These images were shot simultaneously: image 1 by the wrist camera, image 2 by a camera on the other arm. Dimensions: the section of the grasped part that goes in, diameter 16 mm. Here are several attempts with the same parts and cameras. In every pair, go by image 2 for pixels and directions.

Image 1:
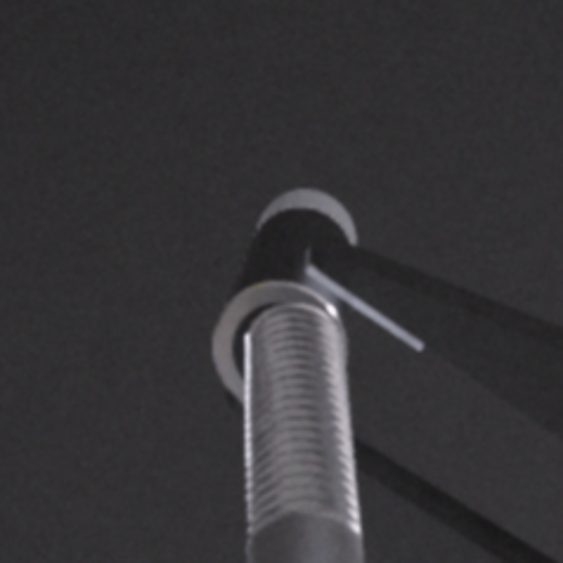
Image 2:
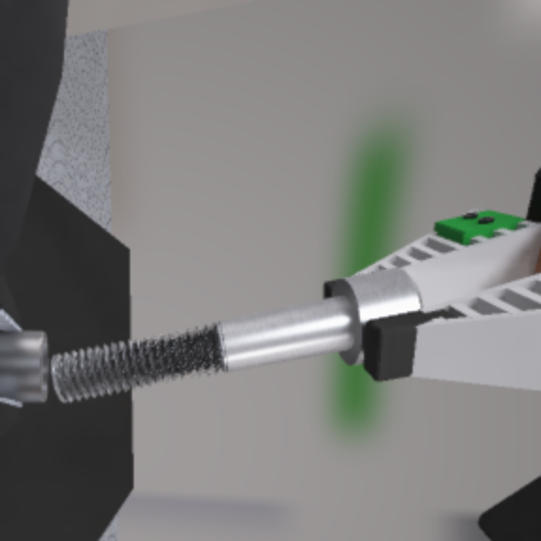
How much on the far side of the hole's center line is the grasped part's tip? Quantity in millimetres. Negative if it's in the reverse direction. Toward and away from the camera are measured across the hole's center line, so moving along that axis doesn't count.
-1.3
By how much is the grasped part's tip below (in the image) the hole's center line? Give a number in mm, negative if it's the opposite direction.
+3.7
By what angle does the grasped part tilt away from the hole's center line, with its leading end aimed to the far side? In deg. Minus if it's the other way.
+11
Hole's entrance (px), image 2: (45, 367)
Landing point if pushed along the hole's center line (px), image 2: (44, 379)

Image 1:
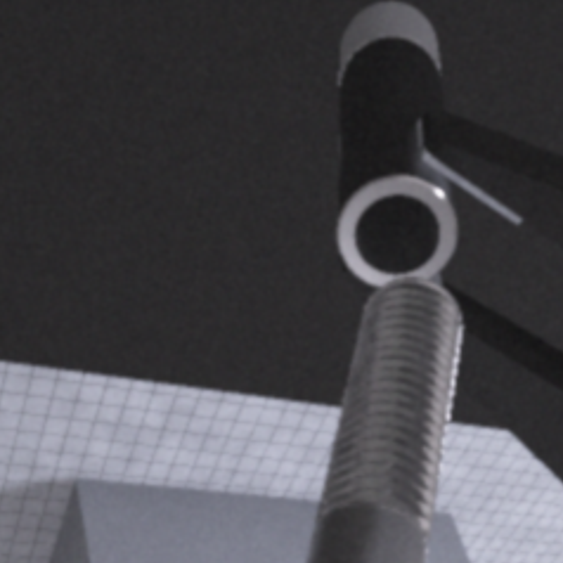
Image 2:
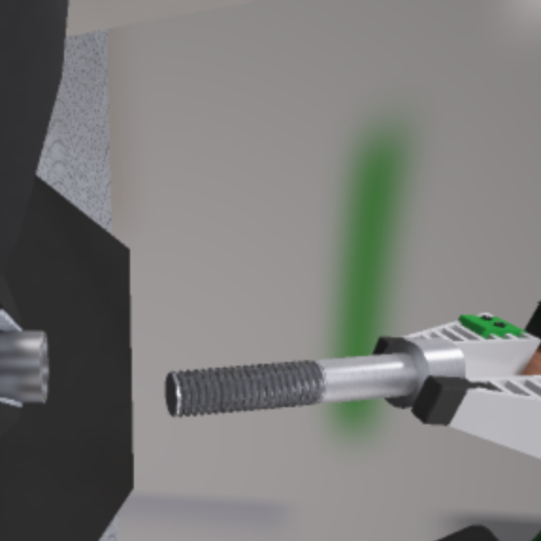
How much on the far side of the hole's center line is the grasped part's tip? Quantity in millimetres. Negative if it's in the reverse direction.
+3.0
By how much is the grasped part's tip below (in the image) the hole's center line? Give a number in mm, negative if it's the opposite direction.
+8.3
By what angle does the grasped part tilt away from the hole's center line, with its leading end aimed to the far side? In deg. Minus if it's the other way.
-6
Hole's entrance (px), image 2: (45, 367)
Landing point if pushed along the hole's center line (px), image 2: (46, 393)

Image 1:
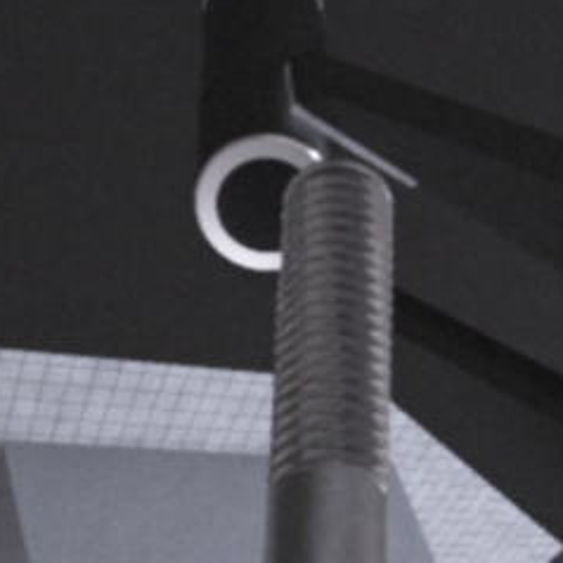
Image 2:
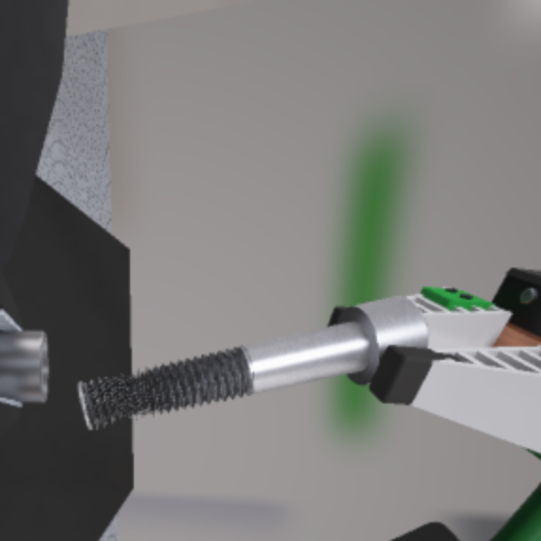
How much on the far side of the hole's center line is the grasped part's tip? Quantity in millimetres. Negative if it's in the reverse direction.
-5.3
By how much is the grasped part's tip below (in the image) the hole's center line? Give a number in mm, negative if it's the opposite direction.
+12.2
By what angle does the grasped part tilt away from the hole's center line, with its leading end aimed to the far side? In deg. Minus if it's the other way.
+2
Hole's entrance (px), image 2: (45, 367)
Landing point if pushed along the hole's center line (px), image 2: (43, 406)
